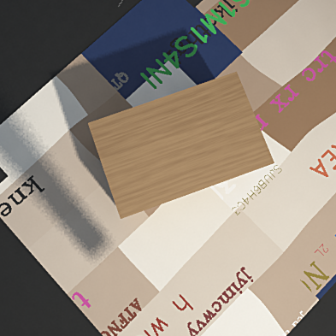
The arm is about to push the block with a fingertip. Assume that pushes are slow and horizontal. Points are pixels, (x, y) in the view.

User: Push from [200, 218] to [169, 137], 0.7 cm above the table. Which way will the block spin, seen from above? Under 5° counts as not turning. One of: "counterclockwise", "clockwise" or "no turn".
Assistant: no turn
